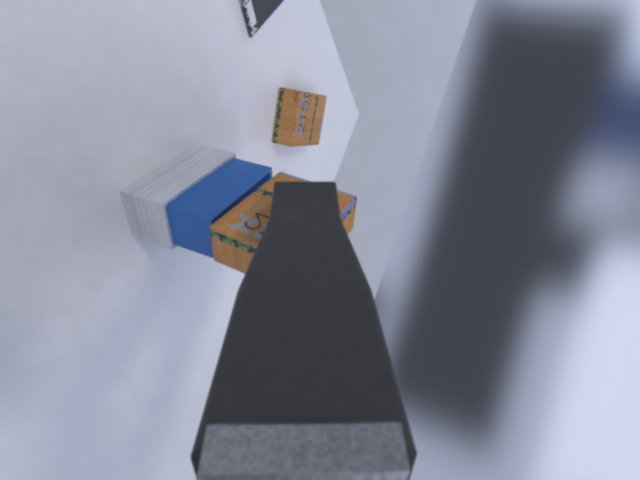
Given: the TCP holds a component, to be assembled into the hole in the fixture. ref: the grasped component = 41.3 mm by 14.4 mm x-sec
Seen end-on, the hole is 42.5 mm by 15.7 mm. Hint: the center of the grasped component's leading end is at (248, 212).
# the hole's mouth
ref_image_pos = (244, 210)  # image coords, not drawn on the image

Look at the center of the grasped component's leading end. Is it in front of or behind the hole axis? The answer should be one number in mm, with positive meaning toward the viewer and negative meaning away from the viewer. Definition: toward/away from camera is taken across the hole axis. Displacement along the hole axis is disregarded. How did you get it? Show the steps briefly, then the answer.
Leading end at (248, 212), hole at (244, 210)
Gap along the axis ≈ 15.6 mm
Pushed straight in, it lands at (211, 201)
Its miss has a component of 34.0 px toward the viewer
Scale that way ≈ 1.38 px/mm
Offset = 34.0 / 1.38 = 24.6 mm
Answer: +24.6
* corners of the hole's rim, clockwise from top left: (210, 220), (270, 171), (271, 202), (216, 253)
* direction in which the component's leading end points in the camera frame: [-0.89, -0.33, 0.33]
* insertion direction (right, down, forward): [-0.90, -0.27, 0.33]
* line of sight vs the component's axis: 61°
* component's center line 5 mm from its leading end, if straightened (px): (260, 216)
